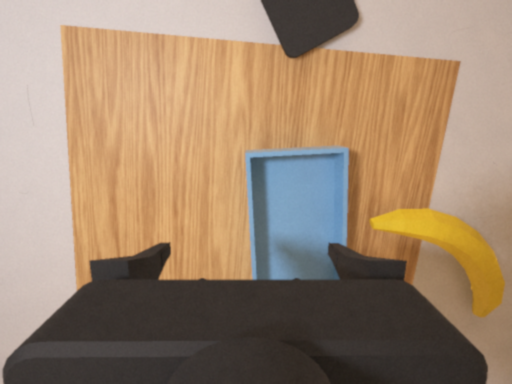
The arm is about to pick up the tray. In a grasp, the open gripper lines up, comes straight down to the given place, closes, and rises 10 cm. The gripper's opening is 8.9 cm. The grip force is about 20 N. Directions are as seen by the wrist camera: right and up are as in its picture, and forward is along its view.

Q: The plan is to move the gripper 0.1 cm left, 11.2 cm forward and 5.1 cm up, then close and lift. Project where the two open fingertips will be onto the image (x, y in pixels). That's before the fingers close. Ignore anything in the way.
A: (204, 171) and (298, 172)

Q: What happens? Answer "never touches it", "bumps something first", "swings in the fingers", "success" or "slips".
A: success

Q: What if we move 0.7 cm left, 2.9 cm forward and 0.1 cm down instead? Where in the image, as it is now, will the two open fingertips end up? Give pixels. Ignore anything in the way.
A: (173, 241) and (307, 242)

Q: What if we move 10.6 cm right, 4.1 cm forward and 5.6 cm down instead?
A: (338, 315) and (463, 315)

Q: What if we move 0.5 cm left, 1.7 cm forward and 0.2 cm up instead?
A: (171, 239) and (314, 239)

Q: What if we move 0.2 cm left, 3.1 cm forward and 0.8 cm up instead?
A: (180, 226) and (313, 227)

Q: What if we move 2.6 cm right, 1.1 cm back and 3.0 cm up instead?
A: (214, 195) and (382, 196)

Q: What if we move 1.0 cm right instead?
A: (189, 248) and (346, 248)

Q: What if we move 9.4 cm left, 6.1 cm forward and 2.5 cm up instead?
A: (72, 200) and (188, 200)

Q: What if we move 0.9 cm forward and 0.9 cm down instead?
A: (175, 260) and (324, 260)
